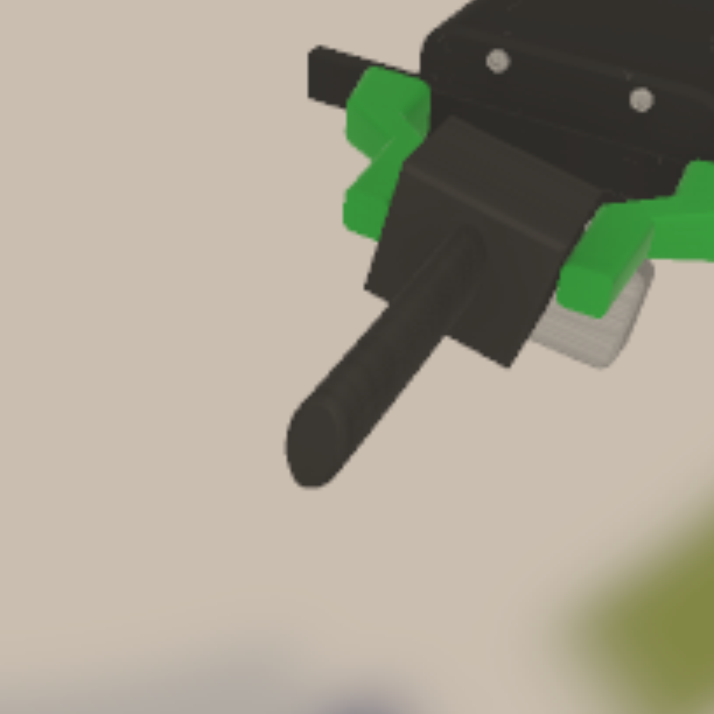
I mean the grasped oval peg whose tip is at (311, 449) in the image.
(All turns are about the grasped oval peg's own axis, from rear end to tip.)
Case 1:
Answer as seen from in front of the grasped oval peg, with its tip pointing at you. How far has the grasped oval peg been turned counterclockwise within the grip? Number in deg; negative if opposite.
-12
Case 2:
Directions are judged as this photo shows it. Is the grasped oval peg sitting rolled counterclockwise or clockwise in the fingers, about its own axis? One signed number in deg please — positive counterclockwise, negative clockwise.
-12
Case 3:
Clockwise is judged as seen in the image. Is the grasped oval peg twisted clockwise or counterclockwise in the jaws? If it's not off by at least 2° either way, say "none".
Clockwise
